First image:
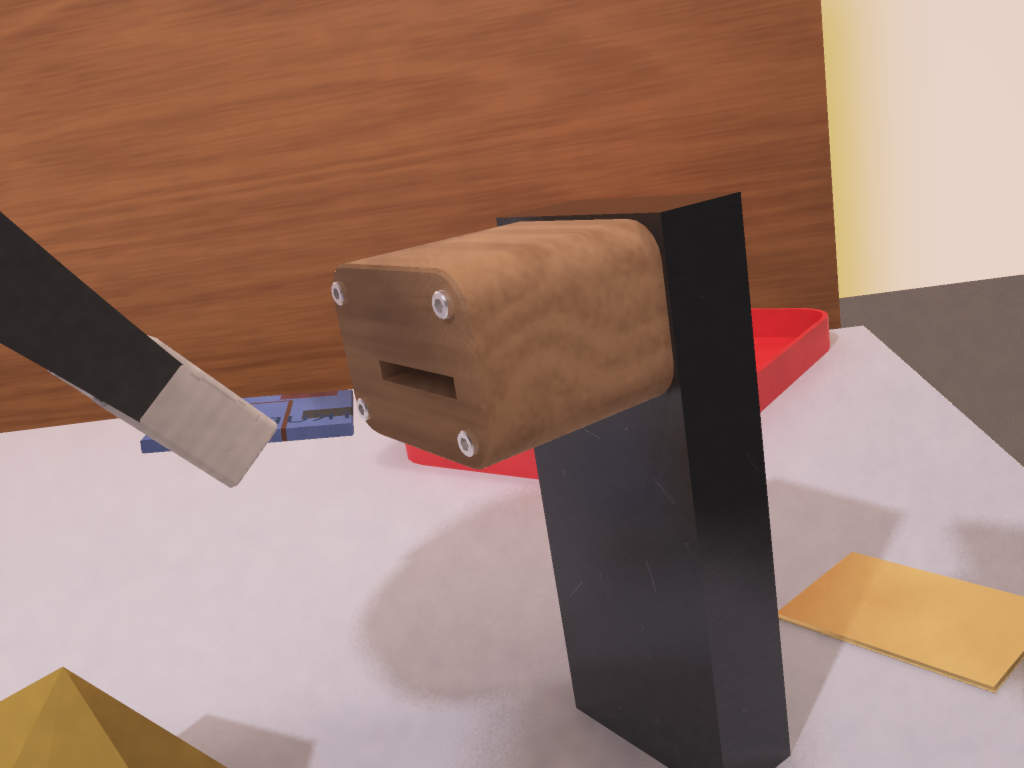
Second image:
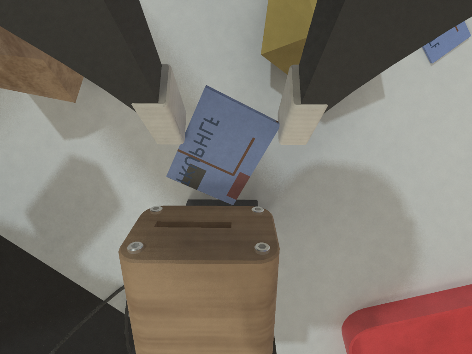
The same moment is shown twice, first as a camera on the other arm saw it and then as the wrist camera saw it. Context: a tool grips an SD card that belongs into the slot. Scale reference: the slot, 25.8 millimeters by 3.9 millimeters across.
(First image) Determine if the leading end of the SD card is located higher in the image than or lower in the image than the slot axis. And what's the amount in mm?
Lower, 1.8 mm
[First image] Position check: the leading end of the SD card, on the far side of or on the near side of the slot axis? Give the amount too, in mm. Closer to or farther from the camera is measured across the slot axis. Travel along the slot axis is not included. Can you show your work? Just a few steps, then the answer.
The first image: leading end at (353, 410), slot at (415, 378)
The second image: leading end at (200, 190), slot at (193, 224)
Let g be the gap along the axis, d the offset away from the first image's camera, and s the offset downward in the first image
s ≈ 1.8 mm
In the first image it looks 11.8 mm out along the axis: 0.89 g + 0.45 d = 11.8
In the second image it looks 3.0 mm across the axis (right is positive): 0.99 d - 0.11 s = 3.0
Solving: g = 11.6 mm, d = 3.2 mm
Final answer: Far side, 3.2 mm
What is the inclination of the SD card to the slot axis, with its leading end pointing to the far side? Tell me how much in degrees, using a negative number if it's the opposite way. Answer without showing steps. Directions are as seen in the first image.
-24
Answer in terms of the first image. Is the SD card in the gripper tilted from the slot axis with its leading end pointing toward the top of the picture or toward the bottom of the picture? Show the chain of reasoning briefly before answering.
Leading end at (353, 410)
10 mm back along its center line: (293, 415)
If it were straight, that would be at (299, 429)
The difference has a component of 14.7 px toward the top of the picture
At about 6.0 px/mm, that's 14.7 / 6.0 = 2.4 mm
Its rear end leans asin(2.4 / 10) = 14° that way, so its leading end points toward the bottom of the picture
Final answer: Down
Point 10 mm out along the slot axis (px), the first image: (365, 395)
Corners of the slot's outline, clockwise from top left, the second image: (156, 221), (231, 221), (231, 227), (153, 227)
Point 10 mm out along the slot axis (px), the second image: (191, 197)
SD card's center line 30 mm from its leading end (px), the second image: (241, 111)
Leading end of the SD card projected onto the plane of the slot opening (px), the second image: (202, 220)
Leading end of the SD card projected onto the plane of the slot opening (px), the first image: (411, 391)
